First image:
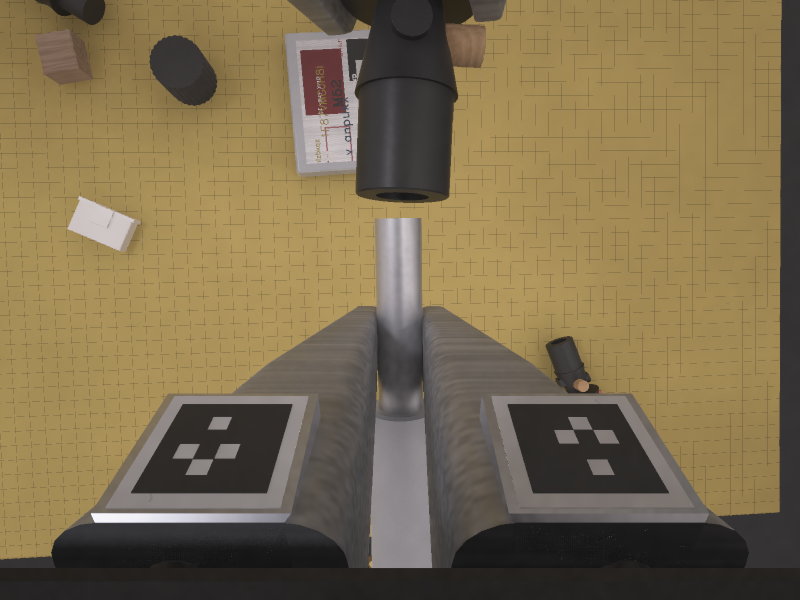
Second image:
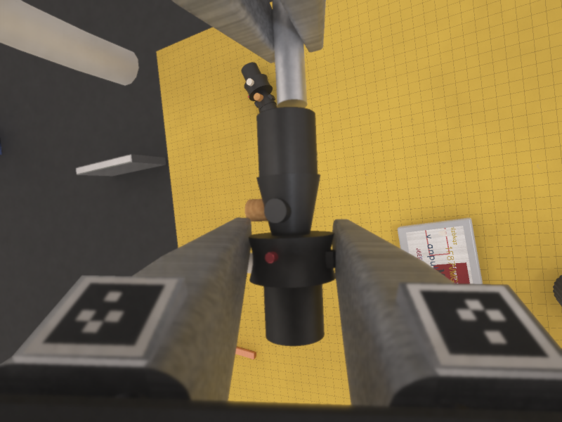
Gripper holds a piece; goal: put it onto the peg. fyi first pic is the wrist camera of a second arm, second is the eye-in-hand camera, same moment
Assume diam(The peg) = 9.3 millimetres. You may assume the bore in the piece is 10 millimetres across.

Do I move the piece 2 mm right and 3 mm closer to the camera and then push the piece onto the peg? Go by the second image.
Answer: No. That move goes the wrong way. Swing the piece's back end 7 degrees closer to the camera, pivoting on its leading end. Move the piece 2 mm right and 3 mm farther from the camera. Then slide it straight on.
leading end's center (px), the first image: [402, 196]
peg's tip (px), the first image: [398, 218]
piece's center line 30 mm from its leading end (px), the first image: [408, 32]
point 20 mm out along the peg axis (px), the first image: [396, 111]
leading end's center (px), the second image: [285, 114]
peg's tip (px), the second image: [292, 105]
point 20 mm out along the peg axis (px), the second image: [295, 169]
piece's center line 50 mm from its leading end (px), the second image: [292, 281]
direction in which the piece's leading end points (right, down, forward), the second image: [-0.04, -1.00, -0.01]
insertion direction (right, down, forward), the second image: [-0.05, -0.99, 0.11]
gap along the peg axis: 4 mm
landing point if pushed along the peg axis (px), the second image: [285, 102]
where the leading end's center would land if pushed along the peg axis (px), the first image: [402, 218]

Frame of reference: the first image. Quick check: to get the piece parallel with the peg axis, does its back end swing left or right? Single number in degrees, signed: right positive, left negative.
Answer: -3
